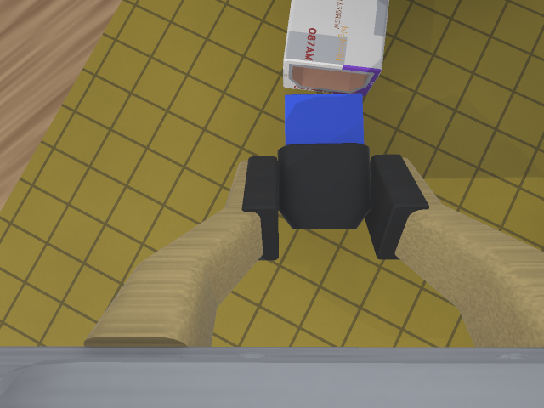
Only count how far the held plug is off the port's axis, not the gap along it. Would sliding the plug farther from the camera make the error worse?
No

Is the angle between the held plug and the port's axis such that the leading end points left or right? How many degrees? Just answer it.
Left, 8°

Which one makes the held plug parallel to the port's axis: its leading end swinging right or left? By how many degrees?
Right, 8°

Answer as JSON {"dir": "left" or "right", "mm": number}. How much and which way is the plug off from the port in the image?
{"dir": "left", "mm": 1.4}

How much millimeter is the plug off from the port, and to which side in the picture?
1.4 mm to the left
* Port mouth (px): (327, 80)
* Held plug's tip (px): (320, 101)
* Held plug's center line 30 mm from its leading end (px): (323, 197)
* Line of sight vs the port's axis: 62°
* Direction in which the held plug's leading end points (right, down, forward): [-0.01, -1.00, 0.08]
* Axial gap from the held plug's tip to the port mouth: 8.5 mm
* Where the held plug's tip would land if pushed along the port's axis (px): (324, 75)
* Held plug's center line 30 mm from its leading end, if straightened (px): (309, 196)
